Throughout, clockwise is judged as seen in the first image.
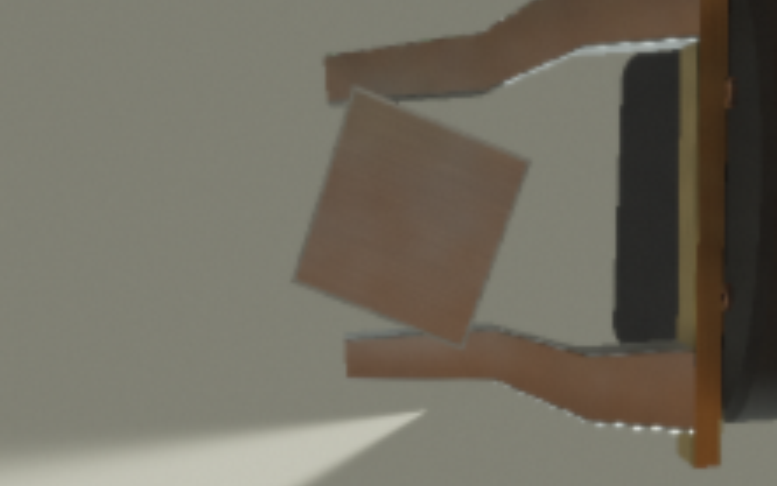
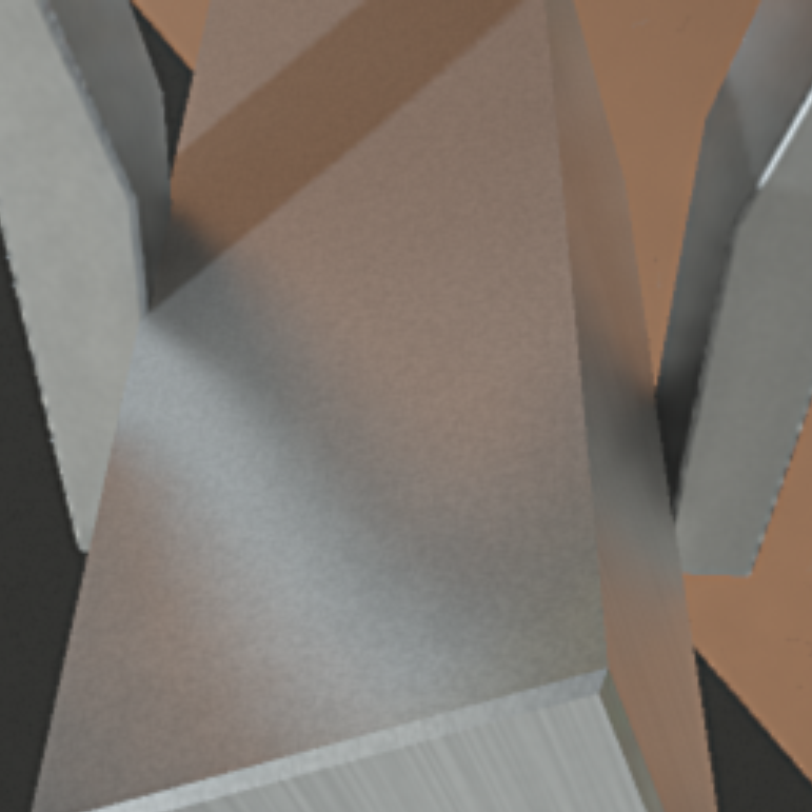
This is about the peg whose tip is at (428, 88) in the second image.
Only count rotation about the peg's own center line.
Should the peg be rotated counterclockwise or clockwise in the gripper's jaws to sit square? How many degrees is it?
Counterclockwise, 24°
